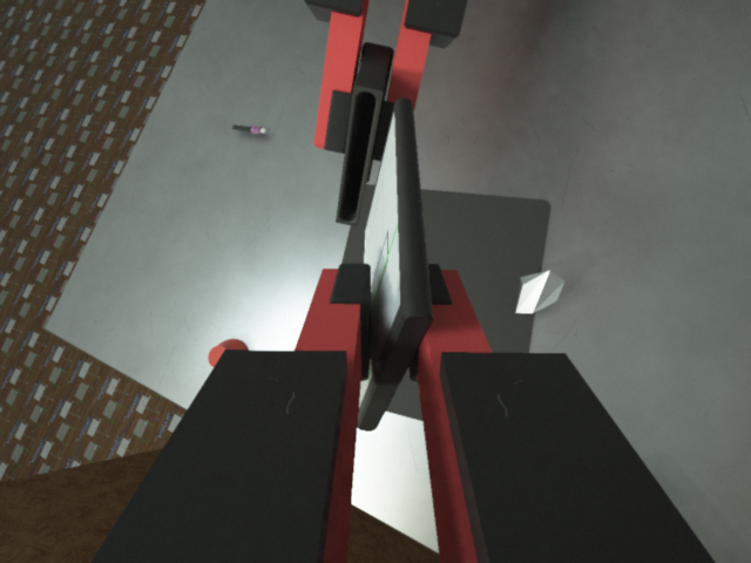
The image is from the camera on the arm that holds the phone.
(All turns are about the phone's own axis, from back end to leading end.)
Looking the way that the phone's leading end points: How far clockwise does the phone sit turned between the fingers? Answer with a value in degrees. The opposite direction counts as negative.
+12
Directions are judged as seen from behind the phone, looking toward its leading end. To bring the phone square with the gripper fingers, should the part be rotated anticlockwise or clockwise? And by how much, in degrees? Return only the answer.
anticlockwise, 12°
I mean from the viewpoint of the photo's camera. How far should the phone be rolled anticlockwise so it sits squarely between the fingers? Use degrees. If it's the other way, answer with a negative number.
+12
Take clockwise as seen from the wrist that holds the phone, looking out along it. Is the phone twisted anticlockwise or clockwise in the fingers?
clockwise
